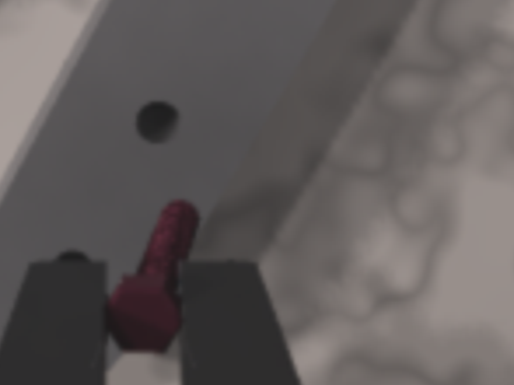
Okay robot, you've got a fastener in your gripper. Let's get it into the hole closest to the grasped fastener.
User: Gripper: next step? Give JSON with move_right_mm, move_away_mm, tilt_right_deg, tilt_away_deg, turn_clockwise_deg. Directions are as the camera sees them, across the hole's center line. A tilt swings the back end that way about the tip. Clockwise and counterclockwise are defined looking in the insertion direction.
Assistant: {"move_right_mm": -1.9, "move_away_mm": -0.5, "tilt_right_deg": 10, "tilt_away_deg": 1, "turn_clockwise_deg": 0}
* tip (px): (180, 217)
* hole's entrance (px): (158, 122)
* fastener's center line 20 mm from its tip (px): (146, 306)
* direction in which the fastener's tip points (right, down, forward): [0.17, -0.19, 0.97]
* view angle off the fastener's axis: 24 degrees
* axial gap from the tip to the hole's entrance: 27.8 mm
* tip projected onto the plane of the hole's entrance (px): (174, 125)
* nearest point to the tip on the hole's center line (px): (161, 213)
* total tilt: 10 degrees
